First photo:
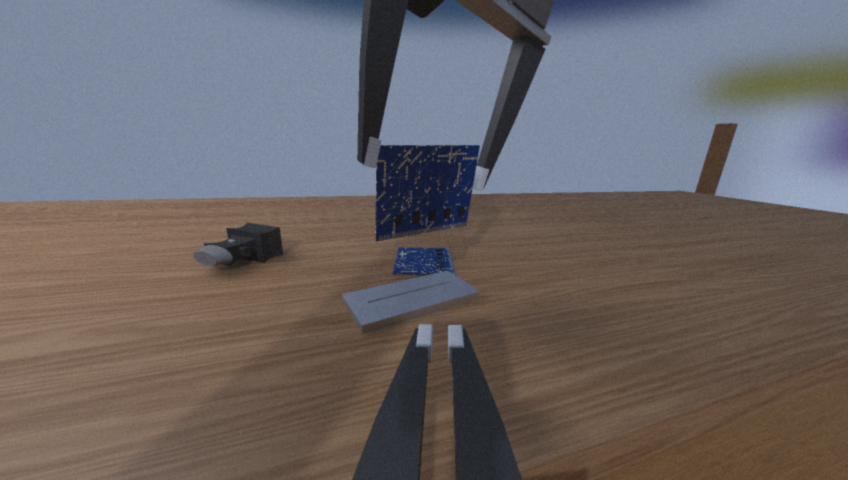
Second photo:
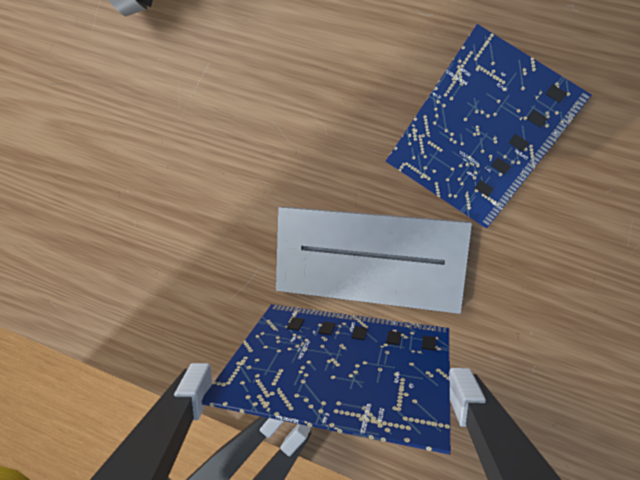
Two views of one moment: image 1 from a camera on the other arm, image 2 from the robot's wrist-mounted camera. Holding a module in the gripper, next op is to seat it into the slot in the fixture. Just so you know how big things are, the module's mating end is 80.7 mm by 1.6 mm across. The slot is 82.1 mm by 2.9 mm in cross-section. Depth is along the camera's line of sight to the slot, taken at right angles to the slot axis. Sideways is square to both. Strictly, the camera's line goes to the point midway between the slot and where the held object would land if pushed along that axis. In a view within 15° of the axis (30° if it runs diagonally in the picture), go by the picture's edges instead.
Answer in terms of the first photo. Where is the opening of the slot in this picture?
[413, 291]
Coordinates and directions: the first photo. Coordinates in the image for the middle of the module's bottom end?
[424, 232]
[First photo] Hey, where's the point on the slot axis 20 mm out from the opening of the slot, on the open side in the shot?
[413, 270]
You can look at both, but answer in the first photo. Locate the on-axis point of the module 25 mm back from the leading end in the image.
[427, 202]
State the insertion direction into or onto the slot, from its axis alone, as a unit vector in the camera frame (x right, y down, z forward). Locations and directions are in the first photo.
[-0.04, 0.95, 0.30]
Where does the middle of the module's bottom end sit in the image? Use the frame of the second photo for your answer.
[355, 316]
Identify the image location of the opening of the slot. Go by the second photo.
[370, 255]
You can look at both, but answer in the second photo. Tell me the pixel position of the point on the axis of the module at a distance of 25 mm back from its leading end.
[343, 349]
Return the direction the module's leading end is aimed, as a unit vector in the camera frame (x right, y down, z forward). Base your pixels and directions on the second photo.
[0.26, -0.36, 0.90]
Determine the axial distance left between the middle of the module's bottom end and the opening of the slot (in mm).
57.4
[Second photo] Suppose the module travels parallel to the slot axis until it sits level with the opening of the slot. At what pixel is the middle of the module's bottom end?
[370, 281]
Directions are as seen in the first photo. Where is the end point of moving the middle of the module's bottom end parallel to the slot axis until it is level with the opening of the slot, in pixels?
[422, 298]
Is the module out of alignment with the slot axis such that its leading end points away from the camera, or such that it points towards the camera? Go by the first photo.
Away
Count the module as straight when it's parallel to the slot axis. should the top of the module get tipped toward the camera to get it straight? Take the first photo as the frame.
no
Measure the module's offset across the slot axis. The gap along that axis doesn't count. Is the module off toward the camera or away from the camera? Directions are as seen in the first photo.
toward the camera
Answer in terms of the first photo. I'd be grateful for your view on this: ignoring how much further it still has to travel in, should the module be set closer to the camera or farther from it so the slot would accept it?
farther
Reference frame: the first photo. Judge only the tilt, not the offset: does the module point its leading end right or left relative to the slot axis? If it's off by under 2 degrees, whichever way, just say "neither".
Left
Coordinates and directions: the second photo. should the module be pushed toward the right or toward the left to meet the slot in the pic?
toward the left
